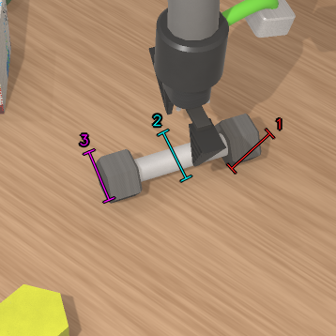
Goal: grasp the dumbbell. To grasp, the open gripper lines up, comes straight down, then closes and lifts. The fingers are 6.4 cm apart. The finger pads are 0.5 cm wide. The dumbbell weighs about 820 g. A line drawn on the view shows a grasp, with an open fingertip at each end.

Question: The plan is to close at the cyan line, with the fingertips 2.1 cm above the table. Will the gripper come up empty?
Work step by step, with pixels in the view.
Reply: Open fingertips: (163, 132) and (186, 178)
Way in: clear.
The fingers overlap it by 1.4 cm from their tips.
Width at the pads: 2.3 cm
Once gripped, the pads press on it head-on.
Weight: about 820 g
Center of mass: (178, 157), 0.2 cm horizontally from the middle of where it's gripped
The pads can hold that.
Answer: No
